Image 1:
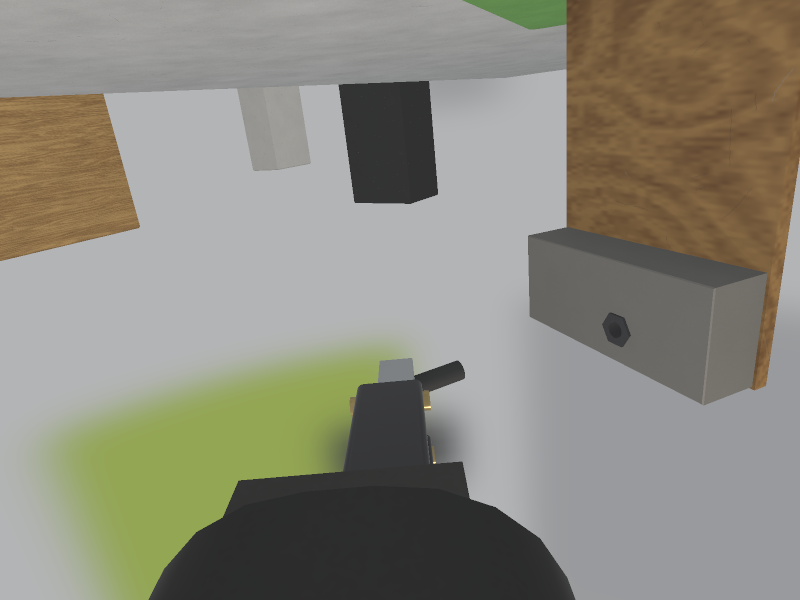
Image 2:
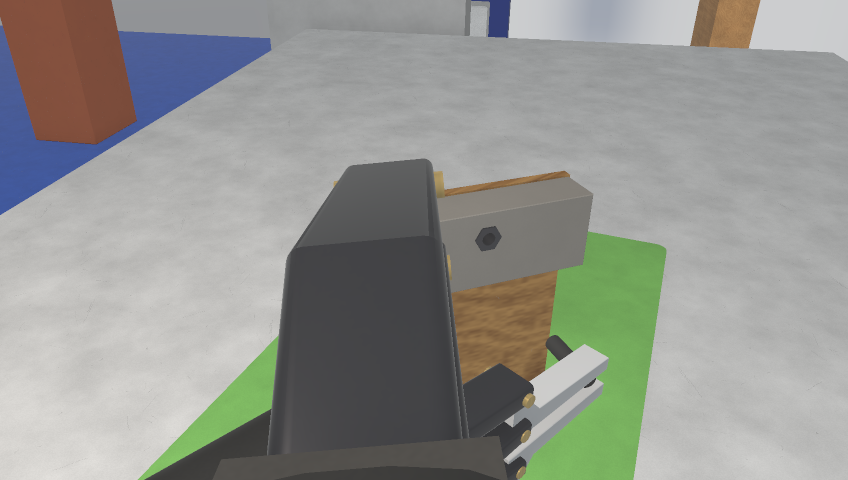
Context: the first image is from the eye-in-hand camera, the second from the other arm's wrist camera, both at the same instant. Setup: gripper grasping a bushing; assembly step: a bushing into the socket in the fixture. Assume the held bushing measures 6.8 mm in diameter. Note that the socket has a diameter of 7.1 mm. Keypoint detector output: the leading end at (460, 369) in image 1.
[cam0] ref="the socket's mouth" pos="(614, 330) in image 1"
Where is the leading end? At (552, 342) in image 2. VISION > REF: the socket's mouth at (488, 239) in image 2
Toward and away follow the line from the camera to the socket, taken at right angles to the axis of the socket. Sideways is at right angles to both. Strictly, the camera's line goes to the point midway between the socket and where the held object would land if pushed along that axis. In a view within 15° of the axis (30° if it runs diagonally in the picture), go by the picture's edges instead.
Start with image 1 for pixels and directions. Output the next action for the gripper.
Tilt the bushing's tail end 3° toward the top of the picture, pivoting on its leading end. Move the bushing 2.3 mm toward the bottom of the picture and 10.5 mm further from the camera. Then slide it straight in.
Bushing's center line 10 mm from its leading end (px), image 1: (434, 379)
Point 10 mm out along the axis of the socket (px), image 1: (595, 336)
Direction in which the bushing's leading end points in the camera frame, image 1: [0.90, -0.27, 0.33]
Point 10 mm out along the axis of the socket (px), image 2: (498, 248)
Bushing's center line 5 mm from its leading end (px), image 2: (559, 349)
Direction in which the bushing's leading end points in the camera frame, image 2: [-0.34, -0.41, 0.85]
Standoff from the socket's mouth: 74.8 mm
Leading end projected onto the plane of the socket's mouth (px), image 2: (474, 254)
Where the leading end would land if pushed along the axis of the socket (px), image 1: (630, 319)

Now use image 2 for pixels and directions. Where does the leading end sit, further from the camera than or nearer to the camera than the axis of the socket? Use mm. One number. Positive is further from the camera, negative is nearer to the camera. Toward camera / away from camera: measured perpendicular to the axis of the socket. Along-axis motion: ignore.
0.8

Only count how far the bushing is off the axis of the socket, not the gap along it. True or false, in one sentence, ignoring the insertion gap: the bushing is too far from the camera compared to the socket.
True, it is too far from the camera.
